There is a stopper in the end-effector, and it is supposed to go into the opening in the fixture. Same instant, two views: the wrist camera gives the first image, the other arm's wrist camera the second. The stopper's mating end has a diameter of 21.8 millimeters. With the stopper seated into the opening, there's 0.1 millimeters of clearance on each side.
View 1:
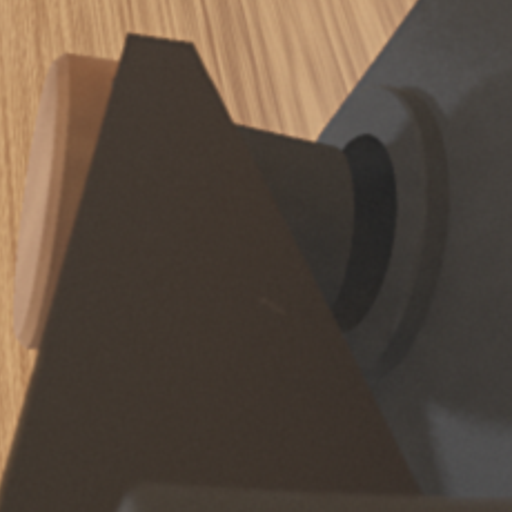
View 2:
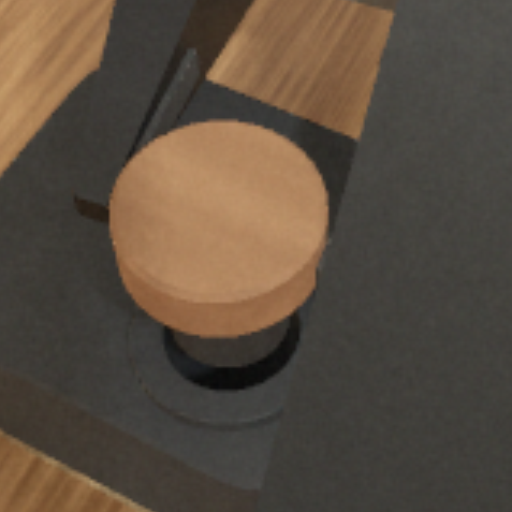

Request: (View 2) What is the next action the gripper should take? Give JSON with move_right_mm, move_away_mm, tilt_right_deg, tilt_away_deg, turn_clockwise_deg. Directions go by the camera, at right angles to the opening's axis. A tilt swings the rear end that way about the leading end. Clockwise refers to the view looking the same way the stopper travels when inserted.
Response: {"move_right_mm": -0.3, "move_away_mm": -0.8, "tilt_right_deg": -3, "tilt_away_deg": 3, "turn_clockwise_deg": 0}
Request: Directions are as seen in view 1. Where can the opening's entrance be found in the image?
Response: (349, 233)
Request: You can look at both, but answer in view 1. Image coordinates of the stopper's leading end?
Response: (321, 233)
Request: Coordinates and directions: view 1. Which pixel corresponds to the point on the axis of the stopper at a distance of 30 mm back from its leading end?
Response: (40, 200)
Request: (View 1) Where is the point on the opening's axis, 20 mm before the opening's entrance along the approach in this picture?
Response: (173, 205)
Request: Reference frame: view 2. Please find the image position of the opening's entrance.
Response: (231, 330)
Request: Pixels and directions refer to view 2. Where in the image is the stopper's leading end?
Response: (229, 313)
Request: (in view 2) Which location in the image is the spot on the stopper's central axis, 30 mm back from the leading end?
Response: (217, 207)
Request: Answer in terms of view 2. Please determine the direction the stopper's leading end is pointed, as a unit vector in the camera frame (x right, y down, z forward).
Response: [0.02, 0.51, 0.86]
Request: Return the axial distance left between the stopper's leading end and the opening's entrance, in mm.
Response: 3.6 mm
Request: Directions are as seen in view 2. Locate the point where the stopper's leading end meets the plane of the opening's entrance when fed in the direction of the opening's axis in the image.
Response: (232, 325)
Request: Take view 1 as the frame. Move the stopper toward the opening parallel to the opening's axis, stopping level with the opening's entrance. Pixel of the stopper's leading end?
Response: (351, 238)
